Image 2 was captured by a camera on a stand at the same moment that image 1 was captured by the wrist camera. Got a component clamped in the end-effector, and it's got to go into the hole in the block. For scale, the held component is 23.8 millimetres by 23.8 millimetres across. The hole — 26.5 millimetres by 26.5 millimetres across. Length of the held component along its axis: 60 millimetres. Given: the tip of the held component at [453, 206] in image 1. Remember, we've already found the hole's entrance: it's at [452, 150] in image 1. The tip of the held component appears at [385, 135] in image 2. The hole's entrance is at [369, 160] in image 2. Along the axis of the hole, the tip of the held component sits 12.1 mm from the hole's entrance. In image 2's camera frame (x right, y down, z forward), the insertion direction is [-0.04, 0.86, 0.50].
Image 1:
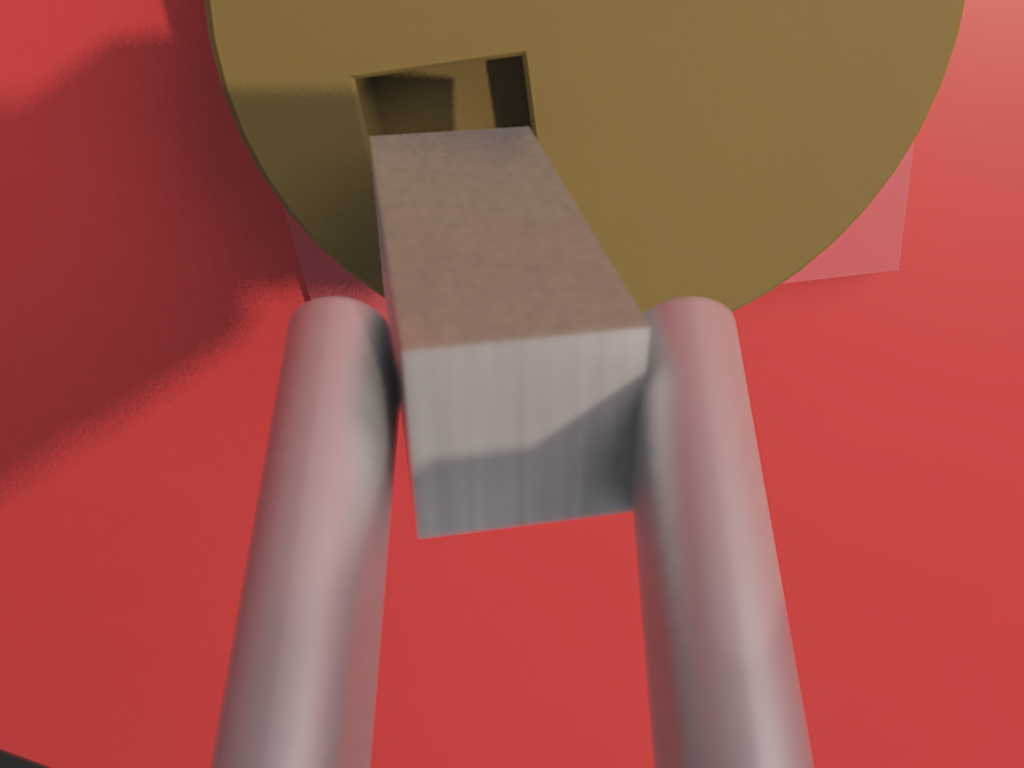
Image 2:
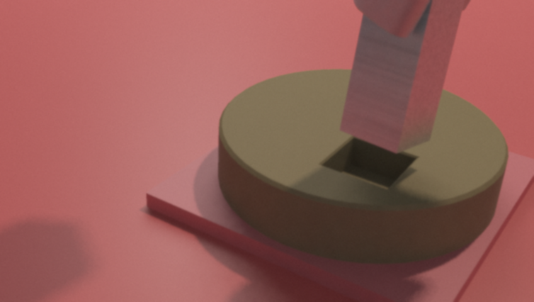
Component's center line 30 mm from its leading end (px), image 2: [403, 54]
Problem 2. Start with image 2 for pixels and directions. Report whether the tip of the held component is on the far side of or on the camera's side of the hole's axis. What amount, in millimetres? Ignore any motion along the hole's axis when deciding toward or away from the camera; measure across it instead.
Camera's side, 1.6 mm
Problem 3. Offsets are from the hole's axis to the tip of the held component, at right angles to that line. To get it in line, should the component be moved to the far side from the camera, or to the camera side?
To the far side from the camera, 1.6 mm.
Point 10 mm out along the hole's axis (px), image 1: [448, 173]
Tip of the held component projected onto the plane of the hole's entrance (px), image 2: [380, 164]
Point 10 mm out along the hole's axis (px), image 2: [372, 136]
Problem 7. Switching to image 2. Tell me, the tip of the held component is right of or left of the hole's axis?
Right
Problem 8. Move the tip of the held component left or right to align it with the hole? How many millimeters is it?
Left, 4.2 mm
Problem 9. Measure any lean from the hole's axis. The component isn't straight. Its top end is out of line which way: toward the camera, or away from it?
away
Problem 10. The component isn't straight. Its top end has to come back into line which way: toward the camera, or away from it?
toward
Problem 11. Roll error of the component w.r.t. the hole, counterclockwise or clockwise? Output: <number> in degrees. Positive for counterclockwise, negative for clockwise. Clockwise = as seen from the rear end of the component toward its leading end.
-8
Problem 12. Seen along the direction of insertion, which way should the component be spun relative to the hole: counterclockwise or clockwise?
It should be spun counterclockwise.
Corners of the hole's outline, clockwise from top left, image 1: [353, 80], [522, 56], [542, 214], [390, 233]
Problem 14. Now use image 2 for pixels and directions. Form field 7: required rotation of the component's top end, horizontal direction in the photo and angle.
Left, 4°
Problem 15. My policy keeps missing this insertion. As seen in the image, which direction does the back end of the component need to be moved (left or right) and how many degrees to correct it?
Left, 4 degrees
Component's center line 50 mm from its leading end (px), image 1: [510, 384]
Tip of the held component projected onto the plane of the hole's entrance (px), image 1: [457, 176]
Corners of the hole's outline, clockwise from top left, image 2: [320, 164], [353, 135], [417, 156], [387, 188]
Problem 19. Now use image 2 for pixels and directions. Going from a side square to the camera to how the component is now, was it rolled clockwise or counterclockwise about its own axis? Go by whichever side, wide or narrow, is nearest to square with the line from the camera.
Clockwise
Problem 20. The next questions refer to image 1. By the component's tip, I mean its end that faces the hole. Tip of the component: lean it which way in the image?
Right
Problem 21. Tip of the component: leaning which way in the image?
Left
